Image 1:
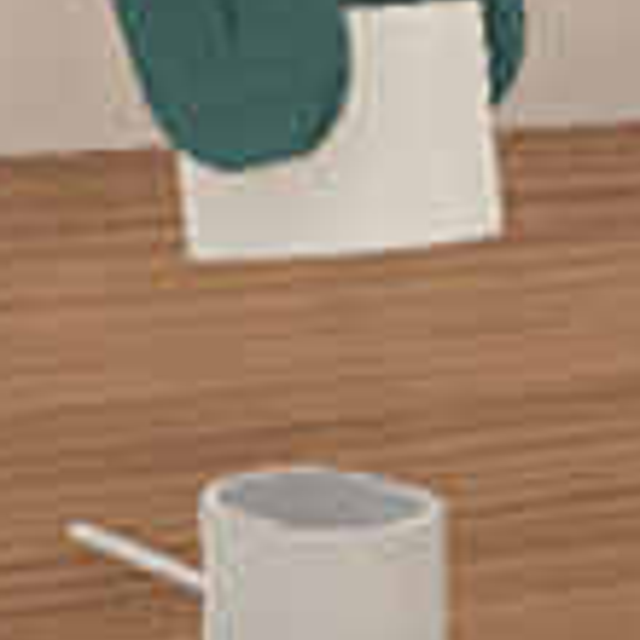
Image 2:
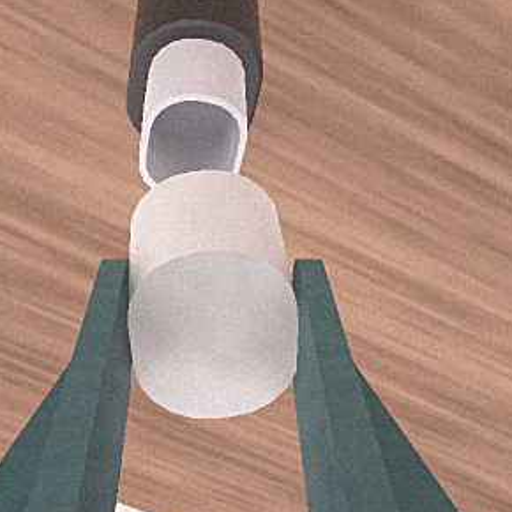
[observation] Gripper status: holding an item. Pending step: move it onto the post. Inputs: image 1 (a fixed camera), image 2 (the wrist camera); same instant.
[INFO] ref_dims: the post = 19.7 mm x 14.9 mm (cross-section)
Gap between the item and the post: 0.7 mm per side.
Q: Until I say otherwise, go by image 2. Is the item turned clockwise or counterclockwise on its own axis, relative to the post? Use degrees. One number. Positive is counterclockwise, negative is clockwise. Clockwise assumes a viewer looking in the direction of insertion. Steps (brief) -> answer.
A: Across its leading end, its midline runs from (133, 256) to (279, 242)
Matched to the post, that would run from (133, 241) to (278, 256)
So it's rolled about 14° counterclockwise
=> 14
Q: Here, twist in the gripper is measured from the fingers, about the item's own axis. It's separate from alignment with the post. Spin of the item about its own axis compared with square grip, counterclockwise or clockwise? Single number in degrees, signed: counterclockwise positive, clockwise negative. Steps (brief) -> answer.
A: Across its leading end, its midline runs from (133, 256) to (279, 242)
Square in the fingers, that would run from (132, 251) to (279, 247)
So it's rolled about 4° counterclockwise
=> 4
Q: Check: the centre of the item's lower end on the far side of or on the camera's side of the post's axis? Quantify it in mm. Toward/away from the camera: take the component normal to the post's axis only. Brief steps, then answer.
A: Image 2: leading end at (206, 249), post at (192, 149)
Image 1: leading end at (346, 246), post at (322, 500)
Let g be the gap along the axis, d the offset away from image 2's camera, and s the offset to the right in image 2
s ≈ 2.1 mm
In image 2 it looks 12.9 mm out along the axis: 0.61 g + 0.79 d - 0.01 s = 12.9
In image 1 it looks 19.5 mm out along the axis: 0.96 g - 0.17 d + 0.22 s = 19.5
Solving: g = 20.0 mm, d = 0.9 mm
=> far side, 0.9 mm
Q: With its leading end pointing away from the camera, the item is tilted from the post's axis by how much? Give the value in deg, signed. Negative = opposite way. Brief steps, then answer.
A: Leading end at (206, 249)
10 mm back along its center line: (211, 296)
If it were straight, that would be at (206, 306)
The difference has a component of 9.4 px towards the camera
At about 5.79 px/mm, that's 9.4 / 5.79 = 1.6 mm
Its back end leans asin(1.6 / 10) = 9° that way, so its leading end points away from the camera
=> 9
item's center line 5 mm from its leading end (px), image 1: (339, 181)
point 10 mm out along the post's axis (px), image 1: (321, 376)
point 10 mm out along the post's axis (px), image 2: (191, 194)
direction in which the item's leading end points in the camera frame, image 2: [-0.06, -0.44, 0.90]
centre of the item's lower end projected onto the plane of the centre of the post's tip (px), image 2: (206, 153)
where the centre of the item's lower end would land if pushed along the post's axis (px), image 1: (348, 496)
